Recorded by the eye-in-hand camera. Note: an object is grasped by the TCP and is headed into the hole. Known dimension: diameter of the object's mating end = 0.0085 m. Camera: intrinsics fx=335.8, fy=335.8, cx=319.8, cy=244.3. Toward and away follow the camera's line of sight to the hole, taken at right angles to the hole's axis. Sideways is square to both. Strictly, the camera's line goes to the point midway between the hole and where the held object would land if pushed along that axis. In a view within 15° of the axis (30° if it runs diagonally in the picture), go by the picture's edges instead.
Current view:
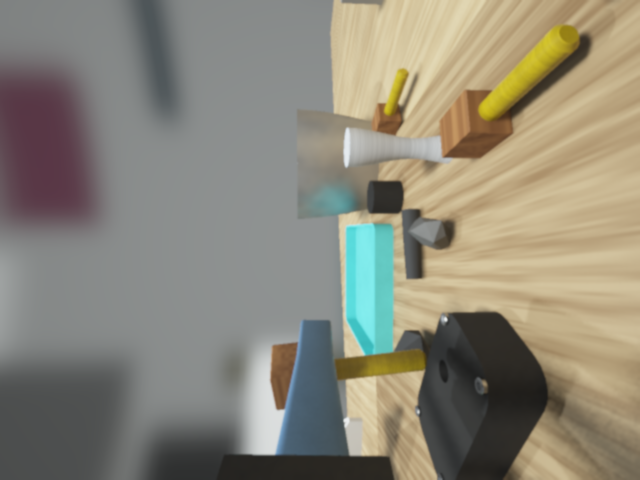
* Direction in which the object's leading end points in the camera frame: [0.99, -0.10, 0.04]
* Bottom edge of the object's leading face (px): (426, 366)
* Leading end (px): (424, 359)
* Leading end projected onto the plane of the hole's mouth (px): (447, 358)

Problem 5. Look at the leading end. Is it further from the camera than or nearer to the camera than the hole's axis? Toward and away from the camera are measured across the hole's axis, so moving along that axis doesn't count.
Nearer
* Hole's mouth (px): (443, 371)

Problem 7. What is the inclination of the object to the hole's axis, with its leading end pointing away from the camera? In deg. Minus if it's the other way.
-3

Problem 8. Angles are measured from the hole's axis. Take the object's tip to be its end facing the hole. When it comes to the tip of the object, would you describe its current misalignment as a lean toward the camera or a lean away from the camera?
Toward
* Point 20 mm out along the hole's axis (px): (396, 372)
